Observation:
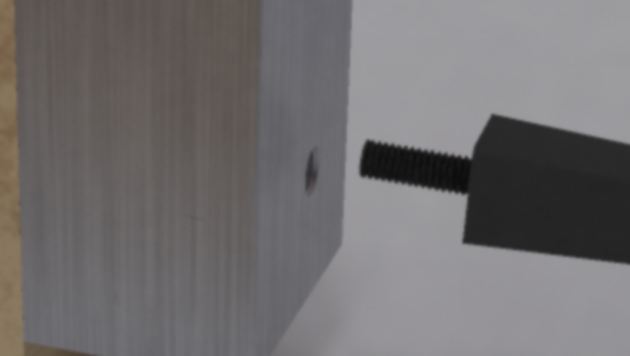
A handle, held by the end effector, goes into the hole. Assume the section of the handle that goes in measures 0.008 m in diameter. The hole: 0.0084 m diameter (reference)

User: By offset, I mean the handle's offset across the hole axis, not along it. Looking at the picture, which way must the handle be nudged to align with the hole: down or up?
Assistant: Down
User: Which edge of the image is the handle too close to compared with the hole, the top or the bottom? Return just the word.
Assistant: top
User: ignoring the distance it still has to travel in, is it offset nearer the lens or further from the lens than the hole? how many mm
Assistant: nearer the lens, 2.0 mm
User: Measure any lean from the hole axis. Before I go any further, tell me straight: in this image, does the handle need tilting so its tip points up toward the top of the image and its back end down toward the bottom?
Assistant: No
